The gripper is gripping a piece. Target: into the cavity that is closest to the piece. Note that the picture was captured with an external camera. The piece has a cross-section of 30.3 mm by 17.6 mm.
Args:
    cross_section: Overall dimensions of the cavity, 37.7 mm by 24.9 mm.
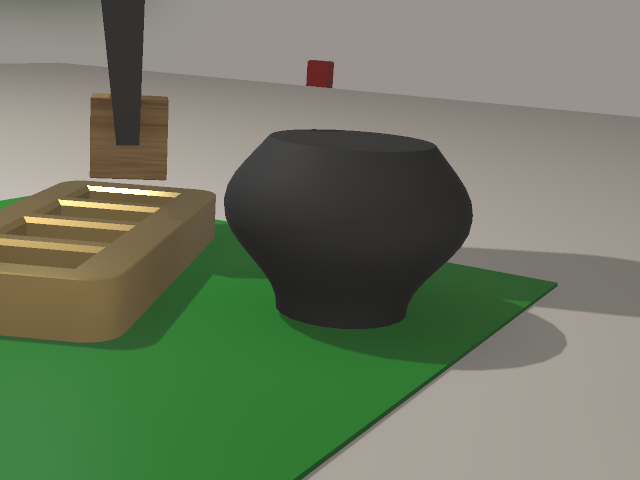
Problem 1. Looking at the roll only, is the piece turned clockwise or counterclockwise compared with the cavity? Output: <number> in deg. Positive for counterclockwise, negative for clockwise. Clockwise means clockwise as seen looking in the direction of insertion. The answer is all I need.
16
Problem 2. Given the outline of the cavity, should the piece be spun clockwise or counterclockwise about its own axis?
clockwise
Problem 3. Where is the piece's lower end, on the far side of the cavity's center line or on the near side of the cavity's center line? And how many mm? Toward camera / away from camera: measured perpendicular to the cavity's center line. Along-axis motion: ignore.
Can't tell exactly from this view: probably between 4.0 mm to the near side and 6.0 mm to the far side. I'd look again from closer, or from another side.
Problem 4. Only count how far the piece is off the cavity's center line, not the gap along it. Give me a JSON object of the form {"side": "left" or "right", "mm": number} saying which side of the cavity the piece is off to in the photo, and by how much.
{"side": "right", "mm": 1.7}
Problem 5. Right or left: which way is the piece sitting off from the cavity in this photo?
right
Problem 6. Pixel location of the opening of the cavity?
(124, 194)
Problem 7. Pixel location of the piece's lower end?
(128, 175)
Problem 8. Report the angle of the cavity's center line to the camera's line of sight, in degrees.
79
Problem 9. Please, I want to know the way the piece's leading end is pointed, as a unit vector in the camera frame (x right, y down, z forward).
[-0.06, 0.97, 0.22]
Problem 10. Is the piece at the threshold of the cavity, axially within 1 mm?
no
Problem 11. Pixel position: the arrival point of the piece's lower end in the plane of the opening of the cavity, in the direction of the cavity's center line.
(128, 195)
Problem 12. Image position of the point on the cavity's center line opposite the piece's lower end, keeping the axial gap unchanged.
(124, 175)
